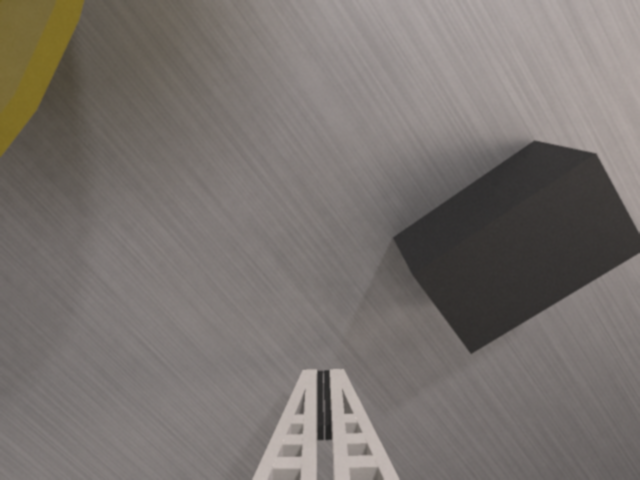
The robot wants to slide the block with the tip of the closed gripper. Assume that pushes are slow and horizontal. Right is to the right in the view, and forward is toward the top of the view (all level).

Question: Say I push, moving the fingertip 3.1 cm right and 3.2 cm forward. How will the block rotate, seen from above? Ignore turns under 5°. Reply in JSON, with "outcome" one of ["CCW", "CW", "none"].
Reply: {"outcome": "none"}

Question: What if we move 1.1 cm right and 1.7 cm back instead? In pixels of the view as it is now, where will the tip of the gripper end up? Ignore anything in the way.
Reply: (360, 424)
